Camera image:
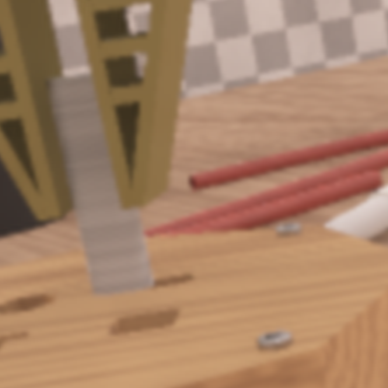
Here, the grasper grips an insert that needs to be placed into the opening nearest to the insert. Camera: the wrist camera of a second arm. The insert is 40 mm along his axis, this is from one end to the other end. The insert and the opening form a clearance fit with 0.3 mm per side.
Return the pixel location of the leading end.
(123,288)

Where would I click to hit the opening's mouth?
(162,282)

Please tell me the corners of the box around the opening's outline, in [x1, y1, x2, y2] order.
[130, 274, 194, 289]

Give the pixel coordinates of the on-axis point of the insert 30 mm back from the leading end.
(89,129)

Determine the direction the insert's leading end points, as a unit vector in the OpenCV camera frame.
[0.14, 0.95, 0.28]

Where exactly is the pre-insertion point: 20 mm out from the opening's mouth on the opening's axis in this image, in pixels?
(141,177)

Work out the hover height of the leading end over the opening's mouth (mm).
0.2 mm

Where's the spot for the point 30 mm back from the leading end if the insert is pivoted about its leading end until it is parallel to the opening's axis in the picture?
(89,129)

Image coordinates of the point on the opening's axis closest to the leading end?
(162,281)

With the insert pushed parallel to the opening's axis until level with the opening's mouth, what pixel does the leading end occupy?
(123,289)

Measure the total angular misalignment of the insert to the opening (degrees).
0 degrees
